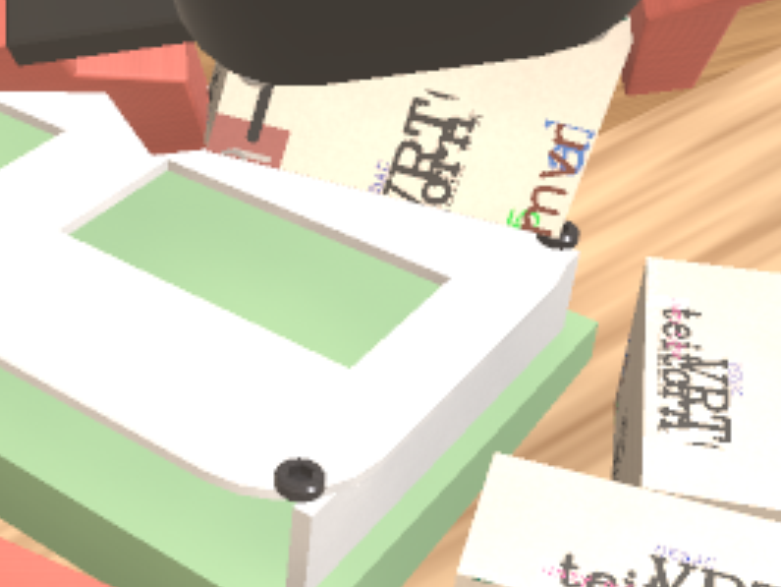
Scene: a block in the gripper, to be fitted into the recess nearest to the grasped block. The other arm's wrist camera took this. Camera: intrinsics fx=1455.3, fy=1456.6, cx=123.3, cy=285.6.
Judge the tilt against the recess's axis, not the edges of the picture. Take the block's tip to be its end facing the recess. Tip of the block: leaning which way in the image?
Left
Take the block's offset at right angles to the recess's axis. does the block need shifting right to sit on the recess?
no
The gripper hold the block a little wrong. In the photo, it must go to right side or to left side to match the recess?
Left side
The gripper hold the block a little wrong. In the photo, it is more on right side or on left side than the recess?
Right side
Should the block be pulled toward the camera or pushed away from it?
pushed
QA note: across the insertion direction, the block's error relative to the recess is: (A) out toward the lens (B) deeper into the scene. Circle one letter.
A
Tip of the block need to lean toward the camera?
No
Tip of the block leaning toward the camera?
Yes
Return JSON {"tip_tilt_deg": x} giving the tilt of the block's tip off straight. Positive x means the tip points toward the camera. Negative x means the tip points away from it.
{"tip_tilt_deg": 16}
